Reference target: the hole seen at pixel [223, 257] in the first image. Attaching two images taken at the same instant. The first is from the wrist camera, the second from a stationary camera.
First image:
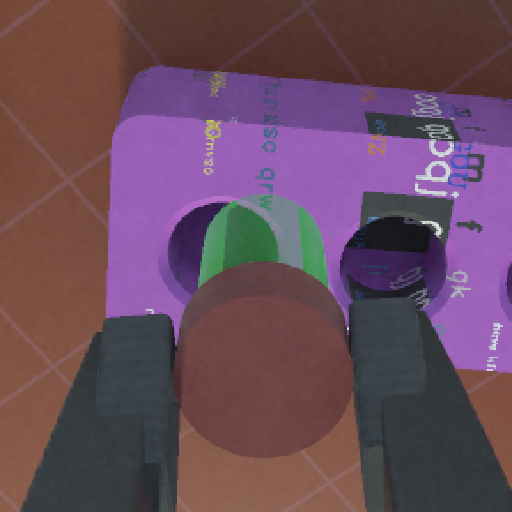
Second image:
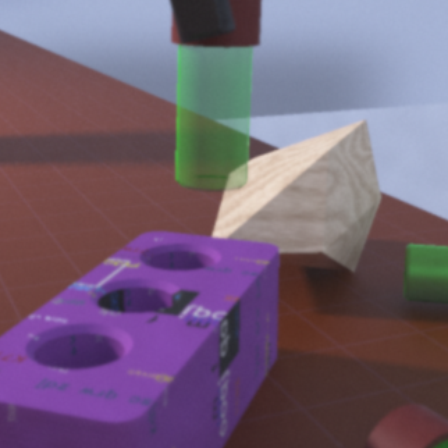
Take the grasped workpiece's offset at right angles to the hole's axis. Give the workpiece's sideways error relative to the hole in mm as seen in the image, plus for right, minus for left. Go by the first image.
+6.3 mm
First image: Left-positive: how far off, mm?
-6.3 mm
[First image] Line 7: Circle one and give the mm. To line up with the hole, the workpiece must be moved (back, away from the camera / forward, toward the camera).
Back, away from the camera, 10.5 mm
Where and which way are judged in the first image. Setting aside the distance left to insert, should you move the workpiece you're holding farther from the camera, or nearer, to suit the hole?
Farther
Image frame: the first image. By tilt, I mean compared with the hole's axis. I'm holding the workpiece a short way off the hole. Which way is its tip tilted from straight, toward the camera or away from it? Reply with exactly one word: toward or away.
away
